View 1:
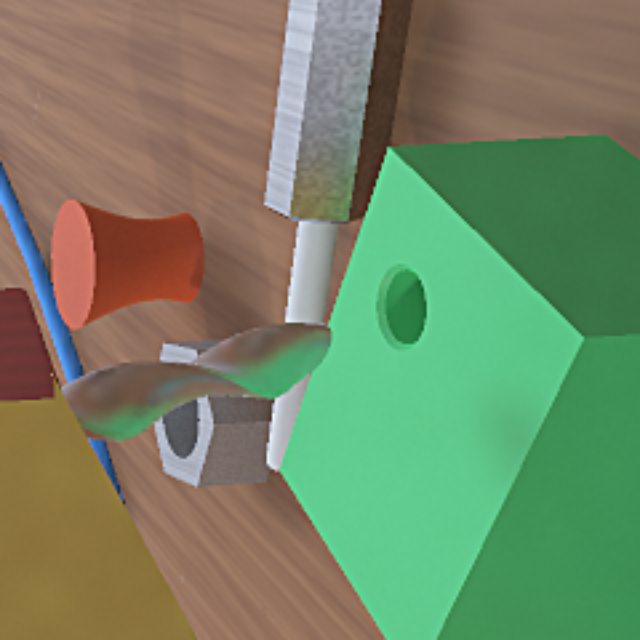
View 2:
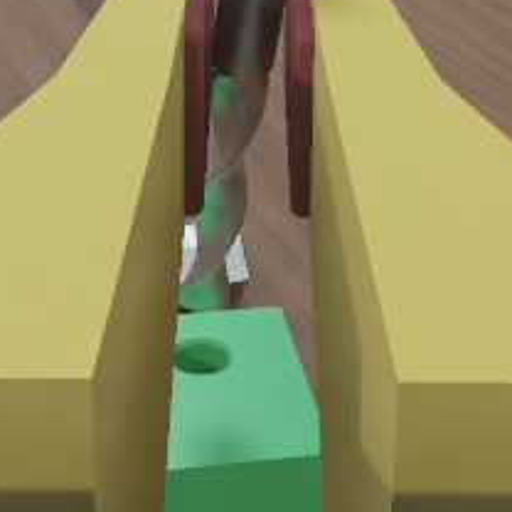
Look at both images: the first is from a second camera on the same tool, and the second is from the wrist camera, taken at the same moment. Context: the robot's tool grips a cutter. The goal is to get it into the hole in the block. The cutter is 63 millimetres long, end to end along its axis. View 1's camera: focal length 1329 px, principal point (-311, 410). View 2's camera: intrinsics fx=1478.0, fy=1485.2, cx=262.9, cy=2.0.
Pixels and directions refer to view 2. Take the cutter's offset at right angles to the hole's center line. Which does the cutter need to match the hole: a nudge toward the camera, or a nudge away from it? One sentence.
It needs a nudge away from the camera.

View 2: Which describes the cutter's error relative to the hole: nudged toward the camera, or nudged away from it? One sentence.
It's nudged toward the camera.

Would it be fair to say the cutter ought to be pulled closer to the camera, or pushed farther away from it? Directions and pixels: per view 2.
pushed

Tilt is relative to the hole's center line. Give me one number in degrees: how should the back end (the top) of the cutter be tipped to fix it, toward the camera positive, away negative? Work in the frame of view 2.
-19.1°

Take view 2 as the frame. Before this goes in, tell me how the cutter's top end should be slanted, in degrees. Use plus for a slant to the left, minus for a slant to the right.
+6.4°

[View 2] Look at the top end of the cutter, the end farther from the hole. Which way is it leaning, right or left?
Right
